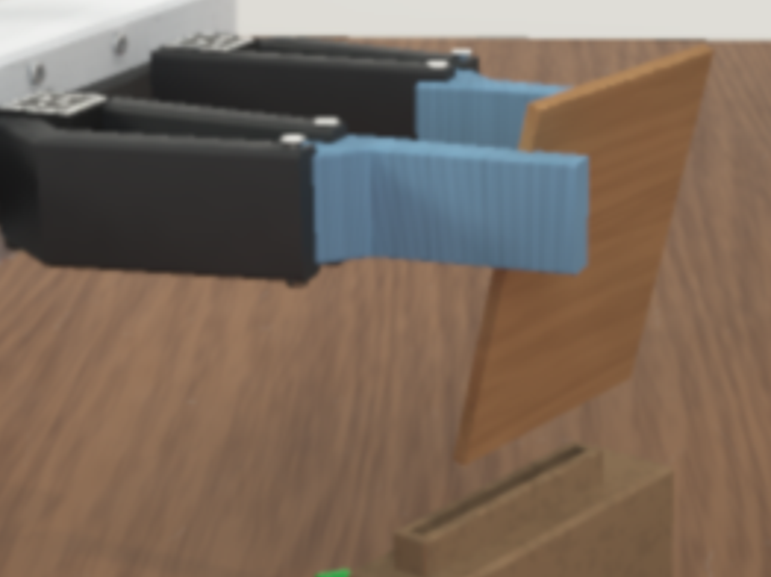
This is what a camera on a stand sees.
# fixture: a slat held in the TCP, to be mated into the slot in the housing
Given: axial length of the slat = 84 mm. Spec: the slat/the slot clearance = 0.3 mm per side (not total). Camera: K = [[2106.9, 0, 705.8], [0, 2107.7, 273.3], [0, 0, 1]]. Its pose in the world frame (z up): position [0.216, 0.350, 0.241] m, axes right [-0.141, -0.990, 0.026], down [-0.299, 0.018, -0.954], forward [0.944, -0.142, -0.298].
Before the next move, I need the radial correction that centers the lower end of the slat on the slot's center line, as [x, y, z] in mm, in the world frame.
[-4.2, 9.6, 0.0]
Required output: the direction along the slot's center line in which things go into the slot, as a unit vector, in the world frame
[0.00, 0.00, -1.00]
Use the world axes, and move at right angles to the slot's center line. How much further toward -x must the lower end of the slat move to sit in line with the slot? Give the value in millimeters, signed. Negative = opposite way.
4.2
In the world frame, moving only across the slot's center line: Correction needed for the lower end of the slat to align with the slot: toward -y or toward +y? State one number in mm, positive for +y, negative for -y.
9.6
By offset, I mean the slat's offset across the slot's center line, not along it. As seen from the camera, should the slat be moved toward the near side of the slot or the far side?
near
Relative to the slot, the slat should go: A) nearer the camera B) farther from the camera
A
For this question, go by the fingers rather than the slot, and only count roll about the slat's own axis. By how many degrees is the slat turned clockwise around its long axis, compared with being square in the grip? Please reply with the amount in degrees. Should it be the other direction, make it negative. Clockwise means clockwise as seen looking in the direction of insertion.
19
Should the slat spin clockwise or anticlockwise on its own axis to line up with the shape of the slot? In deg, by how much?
Anticlockwise, 2°
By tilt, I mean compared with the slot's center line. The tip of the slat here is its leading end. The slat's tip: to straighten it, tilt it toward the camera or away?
Toward, by 13°.
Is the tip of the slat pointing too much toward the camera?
No
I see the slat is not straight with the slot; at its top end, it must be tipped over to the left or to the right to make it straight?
It must be tipped to the left.
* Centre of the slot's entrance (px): (503, 488)
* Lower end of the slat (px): (545, 417)
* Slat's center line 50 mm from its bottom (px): (591, 221)
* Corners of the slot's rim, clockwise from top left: (408, 530), (575, 445), (589, 449), (423, 535)
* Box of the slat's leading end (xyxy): [452, 372, 630, 466]
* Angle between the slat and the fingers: 104°
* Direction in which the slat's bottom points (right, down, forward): [-0.23, 0.85, 0.48]
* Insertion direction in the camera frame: [-0.03, 0.95, 0.30]
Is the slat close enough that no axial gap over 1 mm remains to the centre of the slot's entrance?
No
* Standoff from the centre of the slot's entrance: 14.8 mm
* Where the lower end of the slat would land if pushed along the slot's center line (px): (545, 479)
